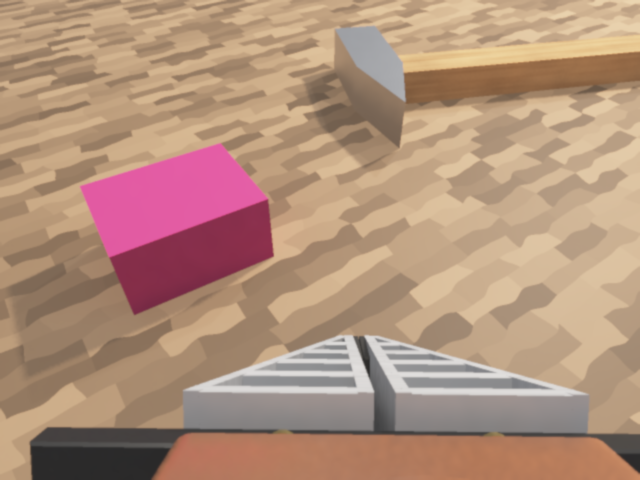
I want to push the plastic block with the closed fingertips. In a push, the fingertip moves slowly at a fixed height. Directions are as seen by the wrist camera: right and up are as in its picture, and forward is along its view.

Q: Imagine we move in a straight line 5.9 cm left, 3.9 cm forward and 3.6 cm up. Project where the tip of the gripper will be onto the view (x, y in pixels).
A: [201, 239]

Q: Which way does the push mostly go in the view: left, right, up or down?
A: left

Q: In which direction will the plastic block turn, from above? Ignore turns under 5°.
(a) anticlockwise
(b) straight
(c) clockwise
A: b
